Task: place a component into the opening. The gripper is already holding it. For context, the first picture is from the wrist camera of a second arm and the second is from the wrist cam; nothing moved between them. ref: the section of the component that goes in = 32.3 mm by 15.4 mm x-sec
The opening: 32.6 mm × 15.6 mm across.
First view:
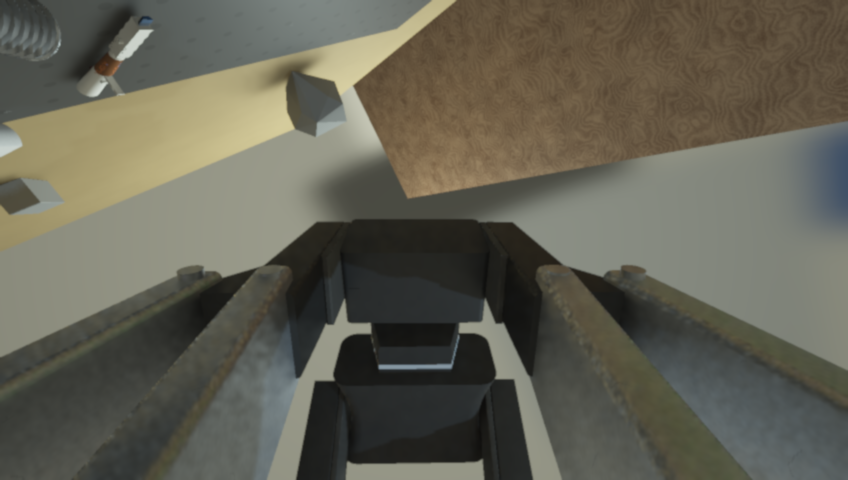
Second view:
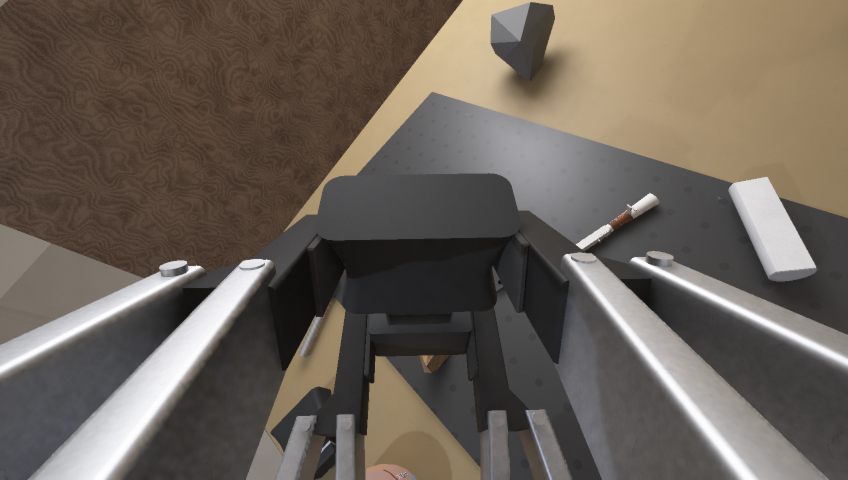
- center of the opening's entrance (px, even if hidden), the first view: (415, 299)
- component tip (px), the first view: (415, 331)
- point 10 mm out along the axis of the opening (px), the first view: (415, 323)
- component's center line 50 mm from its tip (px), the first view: (415, 429)
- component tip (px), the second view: (419, 297)
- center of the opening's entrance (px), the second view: (419, 306)
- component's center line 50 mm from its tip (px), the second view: (418, 208)
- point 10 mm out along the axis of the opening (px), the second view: (419, 293)
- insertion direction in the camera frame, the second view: [0.00, 0.63, 0.78]
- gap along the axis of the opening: 11 mm
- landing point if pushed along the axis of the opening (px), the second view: (420, 311)
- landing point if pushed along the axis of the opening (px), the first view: (415, 304)
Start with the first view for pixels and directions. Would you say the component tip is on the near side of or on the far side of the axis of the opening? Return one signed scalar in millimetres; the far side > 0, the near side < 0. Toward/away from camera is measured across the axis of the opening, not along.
-2
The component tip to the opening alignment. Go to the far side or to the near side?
far side
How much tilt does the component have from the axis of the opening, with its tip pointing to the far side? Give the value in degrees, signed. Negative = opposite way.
0
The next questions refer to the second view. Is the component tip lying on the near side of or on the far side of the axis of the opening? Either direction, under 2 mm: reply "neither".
near side
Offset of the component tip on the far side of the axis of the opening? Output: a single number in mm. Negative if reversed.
-2
